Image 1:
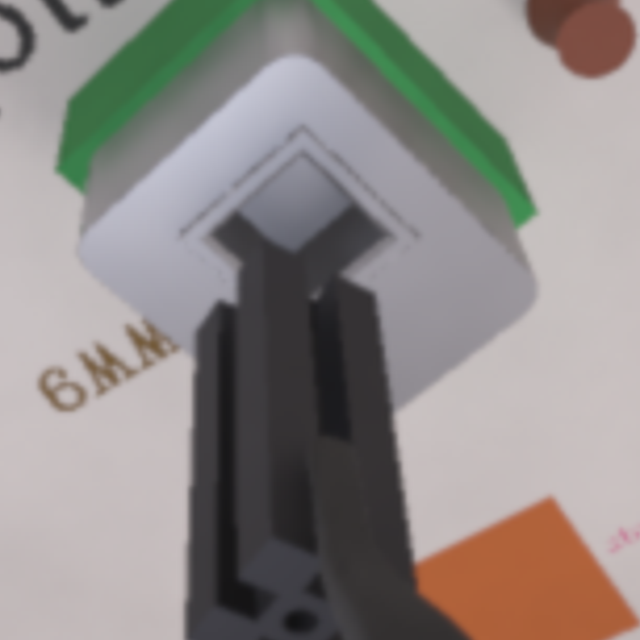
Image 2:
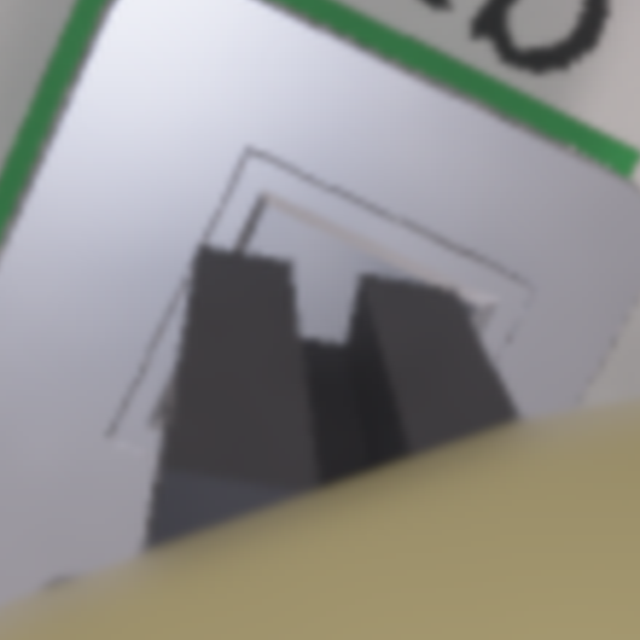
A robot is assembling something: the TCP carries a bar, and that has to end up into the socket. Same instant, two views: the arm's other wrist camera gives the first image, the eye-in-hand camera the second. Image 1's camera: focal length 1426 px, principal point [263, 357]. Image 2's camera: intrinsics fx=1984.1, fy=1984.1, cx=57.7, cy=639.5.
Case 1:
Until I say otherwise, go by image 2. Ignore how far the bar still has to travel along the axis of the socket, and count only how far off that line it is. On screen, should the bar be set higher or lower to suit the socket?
lower
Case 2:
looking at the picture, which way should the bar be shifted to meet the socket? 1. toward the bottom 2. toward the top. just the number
1
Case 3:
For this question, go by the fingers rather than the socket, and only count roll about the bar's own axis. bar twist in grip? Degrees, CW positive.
+15°
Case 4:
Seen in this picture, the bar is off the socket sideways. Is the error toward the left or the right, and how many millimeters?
Toward the left, 4 mm
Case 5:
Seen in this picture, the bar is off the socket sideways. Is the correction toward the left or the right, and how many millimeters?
Toward the right, 4 mm
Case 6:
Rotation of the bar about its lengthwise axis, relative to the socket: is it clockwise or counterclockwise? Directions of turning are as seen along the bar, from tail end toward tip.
Counterclockwise
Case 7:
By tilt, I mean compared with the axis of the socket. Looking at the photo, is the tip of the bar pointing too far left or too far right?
It's pointing too far right.
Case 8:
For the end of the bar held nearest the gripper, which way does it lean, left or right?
left
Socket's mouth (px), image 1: [298, 239]
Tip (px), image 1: [284, 312]
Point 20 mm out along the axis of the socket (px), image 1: [307, 303]
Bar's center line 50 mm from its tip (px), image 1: [296, 544]
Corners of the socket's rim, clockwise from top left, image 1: [209, 238], [302, 158], [387, 239], [295, 314]
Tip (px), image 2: [299, 392]
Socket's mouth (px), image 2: [320, 364]
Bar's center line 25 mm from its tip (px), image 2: [308, 481]
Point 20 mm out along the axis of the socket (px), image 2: [345, 422]
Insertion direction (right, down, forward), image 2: [0.03, -0.36, 0.93]
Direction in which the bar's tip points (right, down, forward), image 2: [0.09, -0.35, 0.93]
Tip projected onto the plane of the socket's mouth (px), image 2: [280, 341]
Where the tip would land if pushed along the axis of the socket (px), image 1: [278, 252]
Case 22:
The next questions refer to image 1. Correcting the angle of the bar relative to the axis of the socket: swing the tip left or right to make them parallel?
Left
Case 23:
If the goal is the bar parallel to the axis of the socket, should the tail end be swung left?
No
